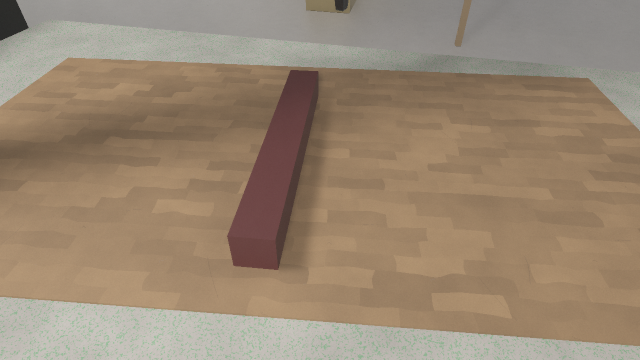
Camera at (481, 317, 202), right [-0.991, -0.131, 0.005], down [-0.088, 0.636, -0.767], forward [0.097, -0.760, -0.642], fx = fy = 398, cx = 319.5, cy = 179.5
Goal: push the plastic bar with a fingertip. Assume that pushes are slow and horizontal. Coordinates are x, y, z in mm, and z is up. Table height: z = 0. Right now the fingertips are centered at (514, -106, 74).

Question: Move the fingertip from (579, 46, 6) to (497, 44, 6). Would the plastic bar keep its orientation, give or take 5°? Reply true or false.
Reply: false
